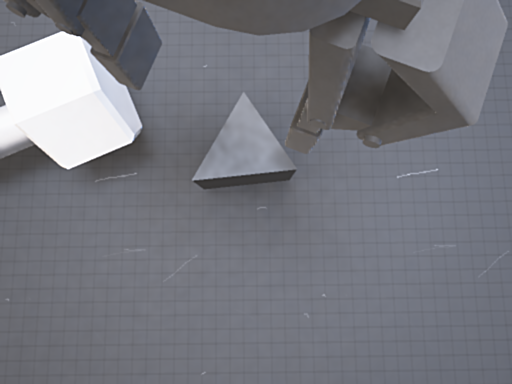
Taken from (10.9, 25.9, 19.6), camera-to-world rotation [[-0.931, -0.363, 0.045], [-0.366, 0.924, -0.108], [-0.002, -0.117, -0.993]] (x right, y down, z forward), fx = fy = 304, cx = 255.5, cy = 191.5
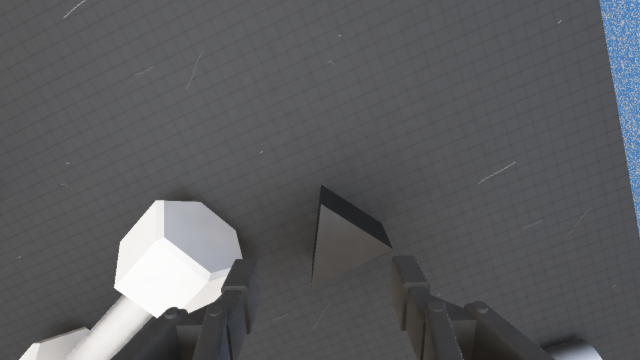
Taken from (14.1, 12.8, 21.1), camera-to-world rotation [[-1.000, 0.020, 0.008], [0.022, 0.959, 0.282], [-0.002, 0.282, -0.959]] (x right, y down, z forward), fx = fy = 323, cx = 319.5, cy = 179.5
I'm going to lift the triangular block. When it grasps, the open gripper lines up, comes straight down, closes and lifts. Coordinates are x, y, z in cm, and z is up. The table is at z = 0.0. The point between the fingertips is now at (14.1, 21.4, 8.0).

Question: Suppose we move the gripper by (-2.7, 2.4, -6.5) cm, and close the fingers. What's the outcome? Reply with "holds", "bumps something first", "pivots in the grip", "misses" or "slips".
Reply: bumps something first

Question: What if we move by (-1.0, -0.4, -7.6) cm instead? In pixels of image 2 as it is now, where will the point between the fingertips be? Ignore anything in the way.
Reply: (338, 209)

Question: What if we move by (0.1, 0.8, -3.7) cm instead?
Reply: (322, 255)

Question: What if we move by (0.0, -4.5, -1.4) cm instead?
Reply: (322, 176)

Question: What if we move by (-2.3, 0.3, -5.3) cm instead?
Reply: (361, 233)

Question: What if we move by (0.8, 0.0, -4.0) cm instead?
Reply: (309, 239)

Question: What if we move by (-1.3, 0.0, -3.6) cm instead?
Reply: (347, 242)

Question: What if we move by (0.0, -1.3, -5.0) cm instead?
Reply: (323, 212)

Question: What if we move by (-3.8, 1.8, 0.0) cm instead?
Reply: (404, 311)
